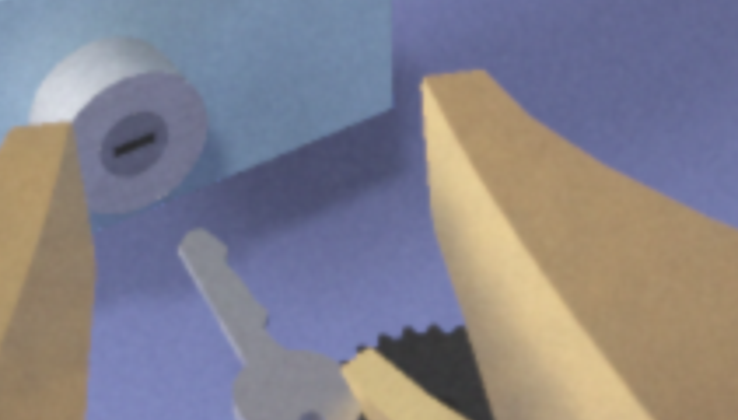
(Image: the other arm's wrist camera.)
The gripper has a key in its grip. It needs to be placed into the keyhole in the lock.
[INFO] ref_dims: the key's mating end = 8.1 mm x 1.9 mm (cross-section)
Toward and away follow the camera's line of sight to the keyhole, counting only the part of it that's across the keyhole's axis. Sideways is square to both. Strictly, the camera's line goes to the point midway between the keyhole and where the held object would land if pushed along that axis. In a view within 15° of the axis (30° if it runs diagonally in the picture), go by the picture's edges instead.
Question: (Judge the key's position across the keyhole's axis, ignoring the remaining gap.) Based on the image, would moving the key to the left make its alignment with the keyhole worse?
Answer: Yes
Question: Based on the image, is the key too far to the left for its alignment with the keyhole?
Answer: Yes
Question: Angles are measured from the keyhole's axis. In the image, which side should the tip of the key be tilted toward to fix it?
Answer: Left
